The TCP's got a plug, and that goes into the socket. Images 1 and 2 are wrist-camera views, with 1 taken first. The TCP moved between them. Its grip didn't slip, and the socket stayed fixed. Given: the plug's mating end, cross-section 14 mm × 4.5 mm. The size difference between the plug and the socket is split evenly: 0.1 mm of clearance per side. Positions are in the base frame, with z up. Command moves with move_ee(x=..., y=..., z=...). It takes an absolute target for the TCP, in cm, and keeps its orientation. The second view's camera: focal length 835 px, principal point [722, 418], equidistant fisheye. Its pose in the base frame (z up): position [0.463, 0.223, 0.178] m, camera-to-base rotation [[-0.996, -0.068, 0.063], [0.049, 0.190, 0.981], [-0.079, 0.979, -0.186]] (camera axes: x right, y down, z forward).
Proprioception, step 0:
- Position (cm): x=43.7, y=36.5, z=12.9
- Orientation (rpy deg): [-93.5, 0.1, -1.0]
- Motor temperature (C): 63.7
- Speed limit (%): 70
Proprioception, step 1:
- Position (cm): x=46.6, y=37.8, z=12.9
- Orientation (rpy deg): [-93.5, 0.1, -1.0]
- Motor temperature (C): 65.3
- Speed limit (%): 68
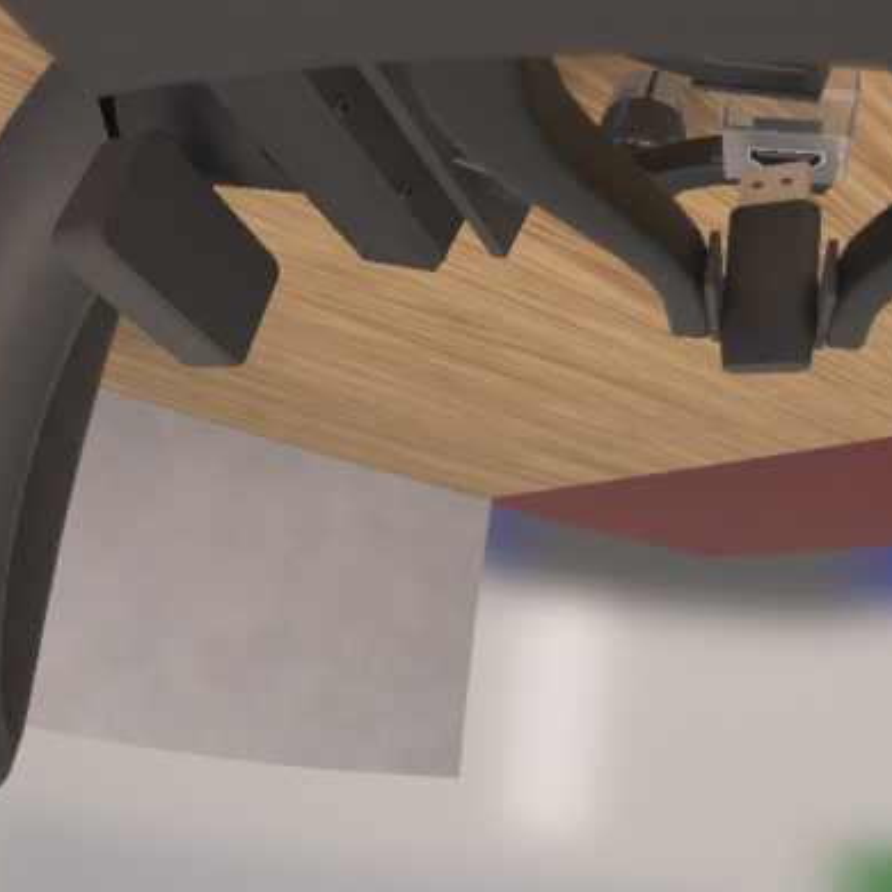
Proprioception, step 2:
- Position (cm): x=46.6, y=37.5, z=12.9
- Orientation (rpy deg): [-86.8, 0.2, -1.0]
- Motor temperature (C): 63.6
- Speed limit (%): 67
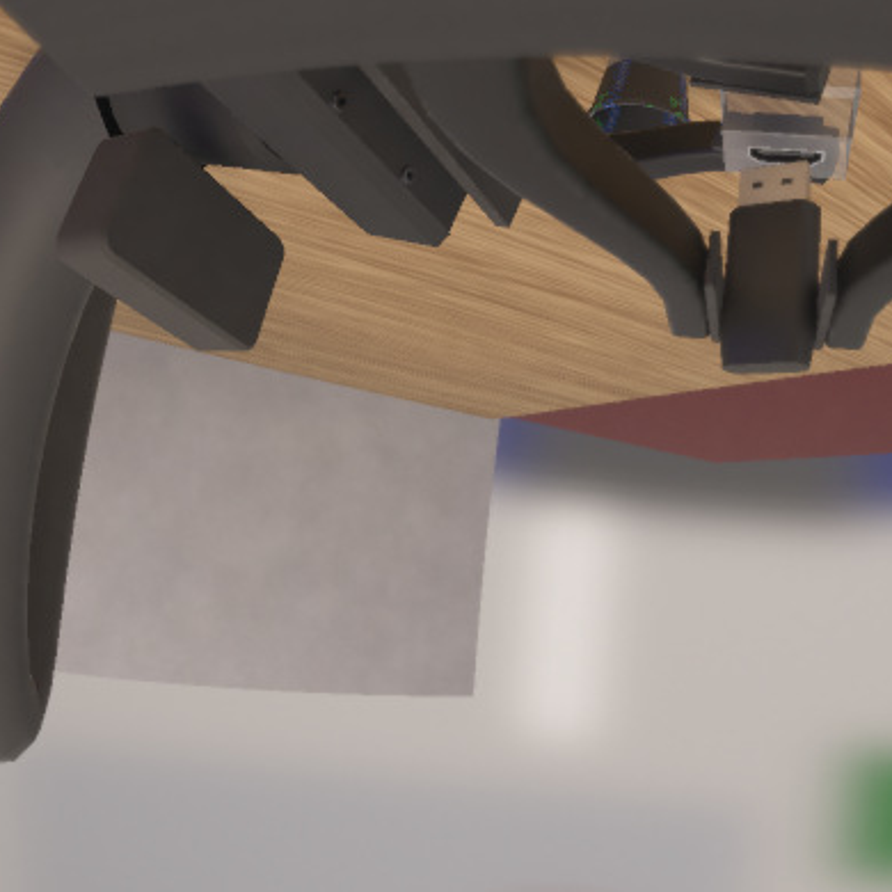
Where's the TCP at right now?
x=46.6, y=37.5, z=12.9

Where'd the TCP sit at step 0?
x=43.7, y=36.5, z=12.9

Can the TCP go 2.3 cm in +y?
move_ee(x=46.6, y=39.8, z=12.9)
